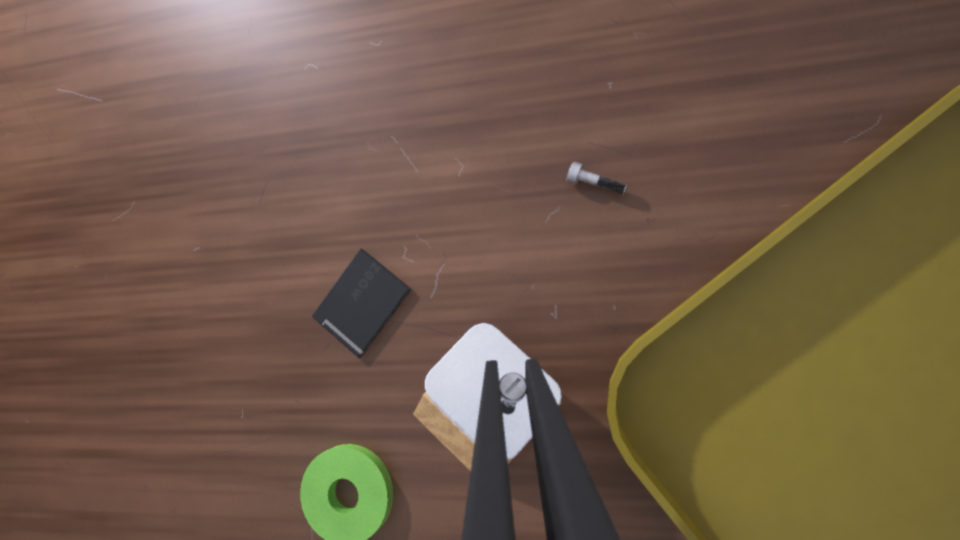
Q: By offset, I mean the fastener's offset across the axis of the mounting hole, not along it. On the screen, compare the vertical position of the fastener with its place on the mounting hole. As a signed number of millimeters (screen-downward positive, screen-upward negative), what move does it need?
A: +0.9 mm

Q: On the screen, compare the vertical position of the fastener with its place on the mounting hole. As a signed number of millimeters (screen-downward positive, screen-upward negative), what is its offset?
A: -0.9 mm

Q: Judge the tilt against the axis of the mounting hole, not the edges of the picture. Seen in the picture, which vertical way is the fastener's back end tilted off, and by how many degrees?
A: Up, 4°

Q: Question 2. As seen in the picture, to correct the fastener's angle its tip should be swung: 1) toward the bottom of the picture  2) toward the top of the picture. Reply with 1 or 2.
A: 2

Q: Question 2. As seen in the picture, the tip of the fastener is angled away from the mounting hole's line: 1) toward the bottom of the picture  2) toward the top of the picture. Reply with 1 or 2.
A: 1
